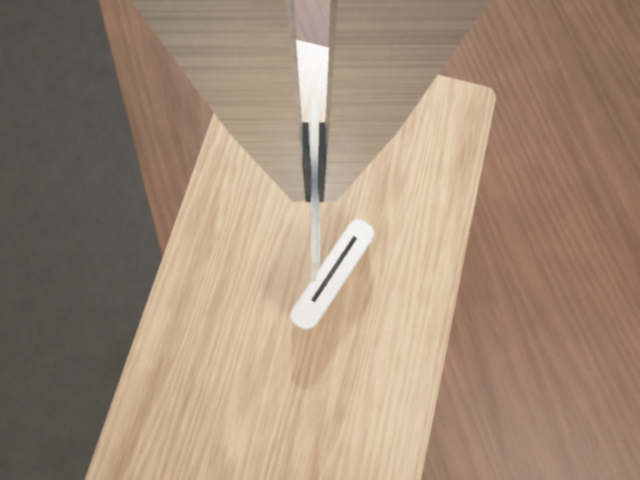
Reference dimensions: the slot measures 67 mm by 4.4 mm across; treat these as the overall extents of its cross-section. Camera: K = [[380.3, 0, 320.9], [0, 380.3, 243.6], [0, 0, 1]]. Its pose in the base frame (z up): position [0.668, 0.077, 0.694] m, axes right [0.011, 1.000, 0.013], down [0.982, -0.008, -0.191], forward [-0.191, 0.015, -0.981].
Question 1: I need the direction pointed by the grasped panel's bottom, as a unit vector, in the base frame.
[-0.02, -0.02, -1.00]
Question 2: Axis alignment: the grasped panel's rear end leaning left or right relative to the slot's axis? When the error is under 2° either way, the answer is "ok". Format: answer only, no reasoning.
ok
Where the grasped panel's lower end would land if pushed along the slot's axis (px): (313, 253)
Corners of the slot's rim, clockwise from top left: (353, 235), (357, 238), (314, 302), (310, 299)
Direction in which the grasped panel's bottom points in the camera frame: [-0.03, 0.17, 0.98]
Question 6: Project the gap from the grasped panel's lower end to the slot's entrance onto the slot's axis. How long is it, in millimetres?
Can't tell exactly when looking along the axis: roughly 73 to 107 mm. A side view would settle it.
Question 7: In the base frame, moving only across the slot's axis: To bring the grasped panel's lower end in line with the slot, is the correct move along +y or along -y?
+y
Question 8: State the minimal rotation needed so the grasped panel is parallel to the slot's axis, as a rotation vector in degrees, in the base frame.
[1, -1, 0]
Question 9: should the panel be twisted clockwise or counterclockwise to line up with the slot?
clockwise
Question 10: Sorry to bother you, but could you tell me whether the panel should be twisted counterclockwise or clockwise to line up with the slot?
Clockwise
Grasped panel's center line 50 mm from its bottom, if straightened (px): (311, 207)
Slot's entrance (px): (334, 268)
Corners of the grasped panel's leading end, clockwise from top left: (309, 180), (314, 180), (315, 282), (310, 282)
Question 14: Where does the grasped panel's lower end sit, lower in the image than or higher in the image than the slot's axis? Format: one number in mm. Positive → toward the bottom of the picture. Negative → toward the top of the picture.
-13
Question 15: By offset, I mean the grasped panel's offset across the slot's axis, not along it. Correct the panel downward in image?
Yes
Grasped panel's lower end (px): (312, 230)
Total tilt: 1°
